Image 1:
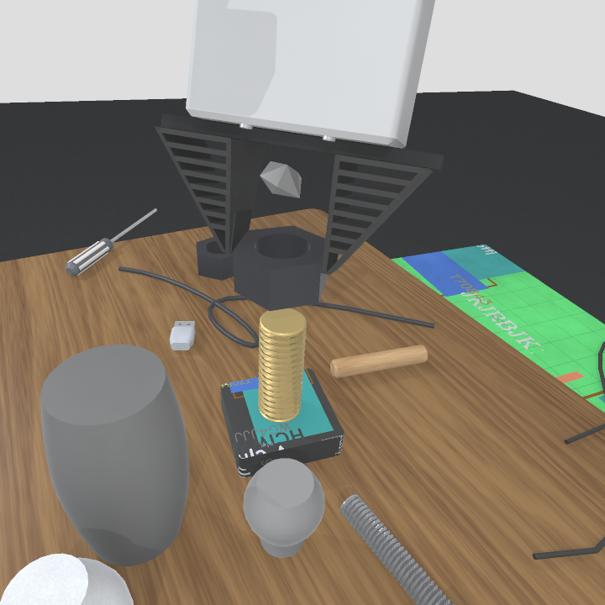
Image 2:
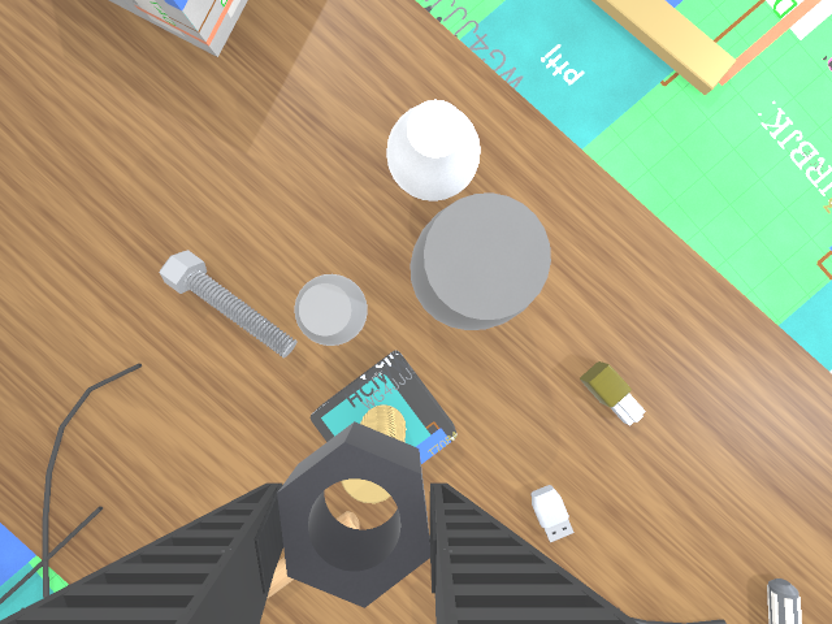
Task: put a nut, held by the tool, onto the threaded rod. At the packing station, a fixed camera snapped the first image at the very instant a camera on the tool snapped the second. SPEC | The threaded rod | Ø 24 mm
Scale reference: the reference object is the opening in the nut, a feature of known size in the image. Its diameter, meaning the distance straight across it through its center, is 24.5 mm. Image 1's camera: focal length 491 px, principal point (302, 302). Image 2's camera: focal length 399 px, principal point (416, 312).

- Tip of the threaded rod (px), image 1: (283, 319)
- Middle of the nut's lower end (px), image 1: (281, 285)
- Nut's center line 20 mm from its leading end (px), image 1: (282, 246)
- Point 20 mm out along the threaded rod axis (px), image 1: (284, 285)
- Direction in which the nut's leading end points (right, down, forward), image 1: [-0.03, 0.84, 0.55]
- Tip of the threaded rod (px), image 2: (370, 473)
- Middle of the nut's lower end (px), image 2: (363, 490)
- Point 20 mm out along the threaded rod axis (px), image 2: (363, 498)
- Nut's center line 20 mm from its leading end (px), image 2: (354, 524)
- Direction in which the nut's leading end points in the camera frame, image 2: [-0.02, 0.00, 1.00]
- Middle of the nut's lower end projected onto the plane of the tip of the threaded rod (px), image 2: (370, 464)
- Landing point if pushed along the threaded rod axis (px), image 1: (280, 323)
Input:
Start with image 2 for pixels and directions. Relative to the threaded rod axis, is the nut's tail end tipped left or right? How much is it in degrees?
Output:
Right, 1 degree
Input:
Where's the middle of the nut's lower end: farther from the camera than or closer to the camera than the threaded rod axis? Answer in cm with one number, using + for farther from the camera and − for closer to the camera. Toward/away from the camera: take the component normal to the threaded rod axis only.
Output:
-0.30
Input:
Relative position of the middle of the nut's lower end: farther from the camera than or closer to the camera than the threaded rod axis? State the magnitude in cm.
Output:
Closer, 0.30 cm
